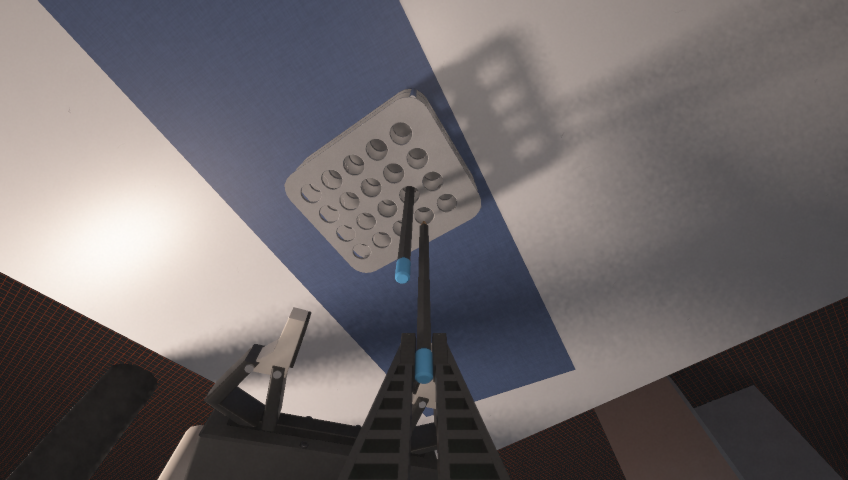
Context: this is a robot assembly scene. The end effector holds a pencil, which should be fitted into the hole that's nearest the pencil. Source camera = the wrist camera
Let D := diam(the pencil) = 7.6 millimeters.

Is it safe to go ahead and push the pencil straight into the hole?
Yes. It's lined up and straight, so guide it straight in.
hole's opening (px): (424, 216)
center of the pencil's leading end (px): (424, 220)
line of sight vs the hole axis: 27.2°
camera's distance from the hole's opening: 26.5 cm
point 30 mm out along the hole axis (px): (424, 235)
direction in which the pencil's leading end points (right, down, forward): [0.00, -0.52, 0.86]
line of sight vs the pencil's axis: 27.8°
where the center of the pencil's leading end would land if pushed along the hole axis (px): (424, 217)
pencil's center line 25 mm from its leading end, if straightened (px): (424, 236)
